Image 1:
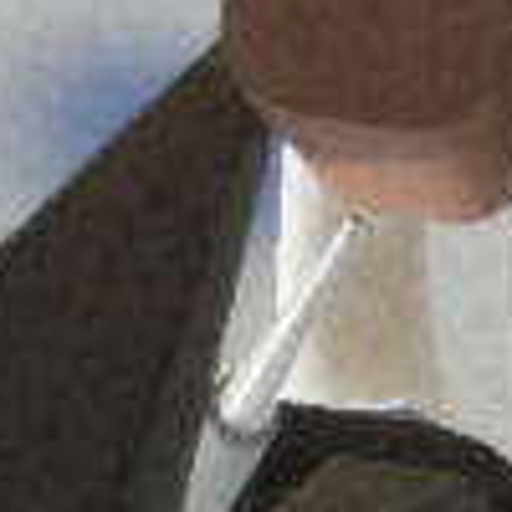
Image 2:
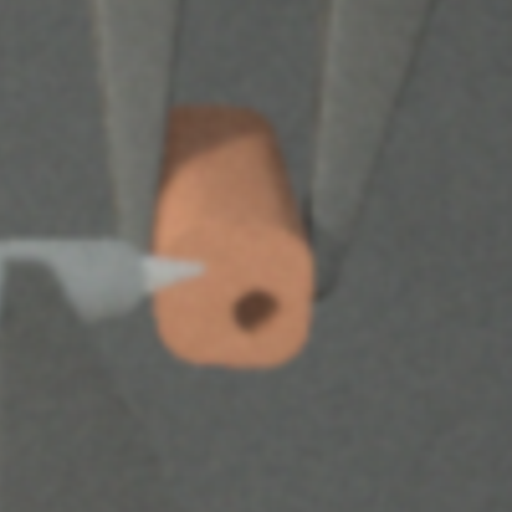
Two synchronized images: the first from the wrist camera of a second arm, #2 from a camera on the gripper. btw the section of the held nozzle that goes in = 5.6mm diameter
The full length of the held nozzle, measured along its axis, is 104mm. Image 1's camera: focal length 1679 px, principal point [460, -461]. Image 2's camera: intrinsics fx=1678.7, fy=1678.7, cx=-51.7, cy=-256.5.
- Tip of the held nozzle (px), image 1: [355, 219]
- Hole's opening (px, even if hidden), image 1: [467, 72]
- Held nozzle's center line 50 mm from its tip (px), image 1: [214, 459]
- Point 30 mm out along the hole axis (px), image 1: [488, 140]
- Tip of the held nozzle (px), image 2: [200, 269]
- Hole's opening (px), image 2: [257, 312]
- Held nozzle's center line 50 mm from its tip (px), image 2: [77, 280]
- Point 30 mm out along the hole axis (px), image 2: [284, 447]
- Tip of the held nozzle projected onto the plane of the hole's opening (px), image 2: [194, 226]
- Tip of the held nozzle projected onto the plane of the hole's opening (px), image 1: [338, 198]

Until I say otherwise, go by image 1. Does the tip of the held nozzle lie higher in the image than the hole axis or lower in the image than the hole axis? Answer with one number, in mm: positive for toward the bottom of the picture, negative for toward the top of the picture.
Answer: 11

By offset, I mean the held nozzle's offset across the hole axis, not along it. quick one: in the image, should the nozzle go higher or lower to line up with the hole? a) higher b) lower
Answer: a

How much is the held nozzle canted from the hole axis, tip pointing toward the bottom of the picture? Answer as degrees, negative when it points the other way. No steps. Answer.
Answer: -21

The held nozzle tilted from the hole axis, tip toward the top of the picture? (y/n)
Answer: Yes

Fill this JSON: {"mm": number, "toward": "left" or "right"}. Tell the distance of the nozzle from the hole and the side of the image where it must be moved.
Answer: {"mm": 11, "toward": "right"}
